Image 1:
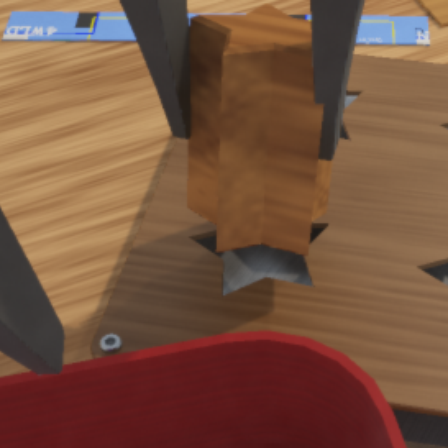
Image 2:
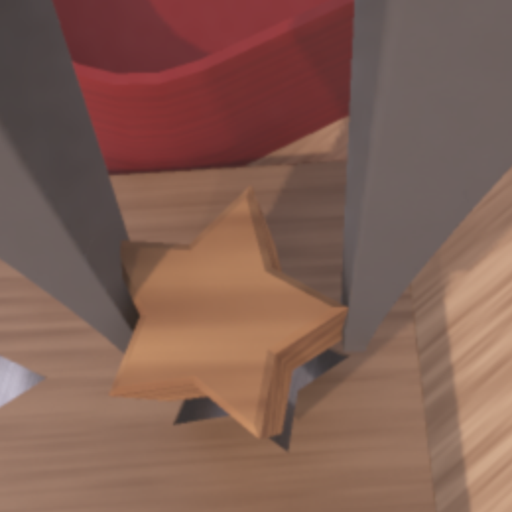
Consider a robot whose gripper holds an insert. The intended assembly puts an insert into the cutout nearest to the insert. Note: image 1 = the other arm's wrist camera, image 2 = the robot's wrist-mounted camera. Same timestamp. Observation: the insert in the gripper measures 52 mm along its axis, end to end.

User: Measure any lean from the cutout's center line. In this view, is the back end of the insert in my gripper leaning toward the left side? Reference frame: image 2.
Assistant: Yes
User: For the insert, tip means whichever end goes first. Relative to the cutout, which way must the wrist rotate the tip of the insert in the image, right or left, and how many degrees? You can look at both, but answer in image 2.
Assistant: Left, 5 degrees
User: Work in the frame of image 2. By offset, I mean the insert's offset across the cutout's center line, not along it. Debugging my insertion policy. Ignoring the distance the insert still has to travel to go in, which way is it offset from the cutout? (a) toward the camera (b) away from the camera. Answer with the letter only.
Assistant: b
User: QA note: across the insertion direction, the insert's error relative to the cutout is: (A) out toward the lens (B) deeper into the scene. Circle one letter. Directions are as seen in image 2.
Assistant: B
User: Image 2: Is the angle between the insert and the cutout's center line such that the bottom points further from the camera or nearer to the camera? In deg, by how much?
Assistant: 14 degrees further
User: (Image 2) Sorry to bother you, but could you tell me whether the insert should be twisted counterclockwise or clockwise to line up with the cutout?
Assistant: Counterclockwise
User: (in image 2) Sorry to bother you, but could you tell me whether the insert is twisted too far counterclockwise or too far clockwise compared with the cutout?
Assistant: Clockwise
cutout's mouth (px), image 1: [262, 246]
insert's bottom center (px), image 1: [258, 225]
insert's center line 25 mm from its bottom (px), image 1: [264, 136]
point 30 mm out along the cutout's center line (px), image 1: [256, 159]
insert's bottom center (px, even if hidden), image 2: [248, 340]
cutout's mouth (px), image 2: [251, 363]
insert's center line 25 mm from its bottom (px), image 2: [234, 329]
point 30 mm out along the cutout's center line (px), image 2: [241, 310]
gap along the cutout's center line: 9.4 mm
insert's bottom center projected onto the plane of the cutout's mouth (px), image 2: [251, 355]
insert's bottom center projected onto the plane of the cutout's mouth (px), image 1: [260, 250]
